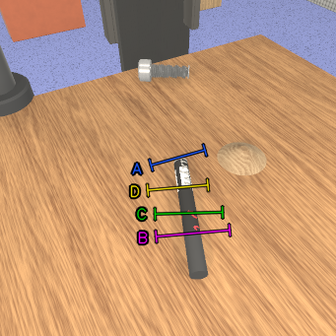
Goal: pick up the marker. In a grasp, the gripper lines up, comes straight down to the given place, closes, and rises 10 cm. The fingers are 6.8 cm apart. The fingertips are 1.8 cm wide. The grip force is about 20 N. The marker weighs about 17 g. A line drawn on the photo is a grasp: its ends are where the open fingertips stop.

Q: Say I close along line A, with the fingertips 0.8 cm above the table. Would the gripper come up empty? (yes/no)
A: yes
